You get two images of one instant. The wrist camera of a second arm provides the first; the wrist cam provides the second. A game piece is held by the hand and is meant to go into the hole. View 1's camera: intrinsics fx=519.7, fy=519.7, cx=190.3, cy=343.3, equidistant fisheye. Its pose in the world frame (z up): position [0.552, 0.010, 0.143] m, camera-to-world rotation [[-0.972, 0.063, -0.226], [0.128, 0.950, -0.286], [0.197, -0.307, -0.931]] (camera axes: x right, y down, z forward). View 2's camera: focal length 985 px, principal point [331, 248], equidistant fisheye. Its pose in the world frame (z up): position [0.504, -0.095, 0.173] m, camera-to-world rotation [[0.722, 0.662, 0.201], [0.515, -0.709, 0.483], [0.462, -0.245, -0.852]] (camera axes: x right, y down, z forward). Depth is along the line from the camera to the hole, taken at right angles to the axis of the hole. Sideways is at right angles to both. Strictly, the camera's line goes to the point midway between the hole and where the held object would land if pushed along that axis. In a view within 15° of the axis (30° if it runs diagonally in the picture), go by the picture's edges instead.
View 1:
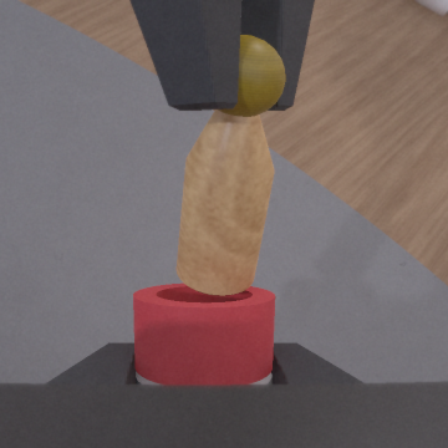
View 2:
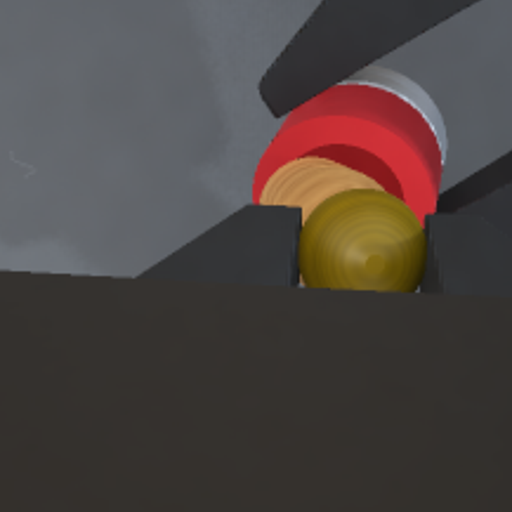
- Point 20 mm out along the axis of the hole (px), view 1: [204, 180]
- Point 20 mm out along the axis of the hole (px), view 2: [313, 273]
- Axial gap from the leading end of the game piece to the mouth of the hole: 3.1 mm
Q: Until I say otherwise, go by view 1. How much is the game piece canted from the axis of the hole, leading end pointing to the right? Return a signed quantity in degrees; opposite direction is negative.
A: -6
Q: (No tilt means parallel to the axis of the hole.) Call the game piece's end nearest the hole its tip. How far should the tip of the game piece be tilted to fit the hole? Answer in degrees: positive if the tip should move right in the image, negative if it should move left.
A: +6°
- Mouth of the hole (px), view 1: [204, 293]
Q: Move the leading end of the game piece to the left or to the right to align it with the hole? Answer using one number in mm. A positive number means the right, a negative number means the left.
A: -1.9
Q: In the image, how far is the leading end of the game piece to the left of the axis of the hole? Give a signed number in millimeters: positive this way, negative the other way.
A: -1.9
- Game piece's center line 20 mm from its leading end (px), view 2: [335, 230]
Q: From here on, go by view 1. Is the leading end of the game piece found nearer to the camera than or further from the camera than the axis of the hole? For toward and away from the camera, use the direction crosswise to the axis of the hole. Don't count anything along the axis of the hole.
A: Further
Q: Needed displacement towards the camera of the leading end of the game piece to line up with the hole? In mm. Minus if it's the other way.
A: 3.1
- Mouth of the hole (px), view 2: [342, 202]
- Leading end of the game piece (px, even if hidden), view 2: [311, 209]
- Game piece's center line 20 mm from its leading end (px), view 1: [229, 173]
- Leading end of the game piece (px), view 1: [215, 273]
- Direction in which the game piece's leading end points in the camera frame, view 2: [-0.16, -0.15, 0.98]
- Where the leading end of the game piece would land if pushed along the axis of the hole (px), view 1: [215, 290]
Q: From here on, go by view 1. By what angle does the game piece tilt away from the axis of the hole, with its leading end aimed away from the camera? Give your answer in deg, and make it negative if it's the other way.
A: 26
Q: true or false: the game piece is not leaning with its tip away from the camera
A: false
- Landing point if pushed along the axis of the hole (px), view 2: [315, 200]
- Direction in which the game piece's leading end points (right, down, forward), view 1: [-0.09, 0.74, 0.67]
